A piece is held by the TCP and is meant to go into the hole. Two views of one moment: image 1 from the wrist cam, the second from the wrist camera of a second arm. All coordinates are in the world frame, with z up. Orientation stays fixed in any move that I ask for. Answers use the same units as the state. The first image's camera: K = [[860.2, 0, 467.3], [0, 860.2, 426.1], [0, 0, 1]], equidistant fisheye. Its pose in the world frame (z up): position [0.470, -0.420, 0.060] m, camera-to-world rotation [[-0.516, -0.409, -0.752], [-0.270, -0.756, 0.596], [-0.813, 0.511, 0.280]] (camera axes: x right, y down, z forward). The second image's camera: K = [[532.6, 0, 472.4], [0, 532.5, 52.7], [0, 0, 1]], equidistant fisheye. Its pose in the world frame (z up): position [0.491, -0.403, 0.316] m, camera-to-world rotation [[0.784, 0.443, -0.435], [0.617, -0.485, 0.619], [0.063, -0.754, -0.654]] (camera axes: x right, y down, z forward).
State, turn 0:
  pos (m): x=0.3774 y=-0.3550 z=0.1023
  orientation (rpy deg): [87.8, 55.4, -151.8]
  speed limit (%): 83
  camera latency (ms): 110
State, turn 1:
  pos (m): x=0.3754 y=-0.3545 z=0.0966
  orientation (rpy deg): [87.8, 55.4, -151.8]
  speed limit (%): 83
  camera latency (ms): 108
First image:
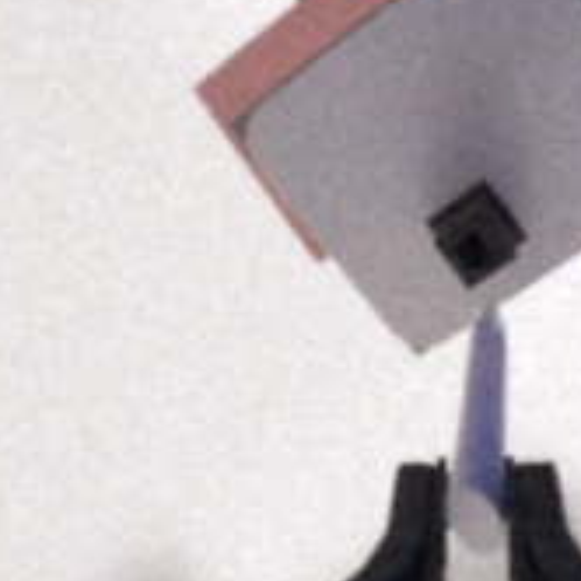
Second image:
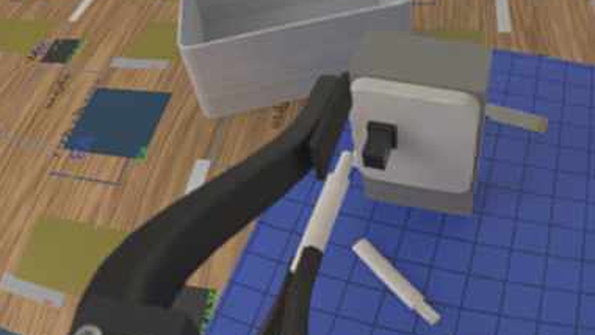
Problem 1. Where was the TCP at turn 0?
x=0.3774 y=-0.3550 z=0.1023
